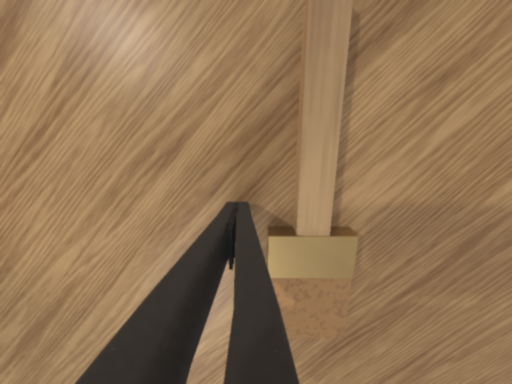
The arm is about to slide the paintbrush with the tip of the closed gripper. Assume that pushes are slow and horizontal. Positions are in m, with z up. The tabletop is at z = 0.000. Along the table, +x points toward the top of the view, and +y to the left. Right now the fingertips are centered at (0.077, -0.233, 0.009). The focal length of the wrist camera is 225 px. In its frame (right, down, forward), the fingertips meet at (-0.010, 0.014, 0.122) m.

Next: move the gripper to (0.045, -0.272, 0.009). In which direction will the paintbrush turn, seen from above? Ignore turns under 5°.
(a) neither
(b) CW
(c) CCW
c

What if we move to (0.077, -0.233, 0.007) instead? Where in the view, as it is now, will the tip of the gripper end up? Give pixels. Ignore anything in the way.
(237, 215)
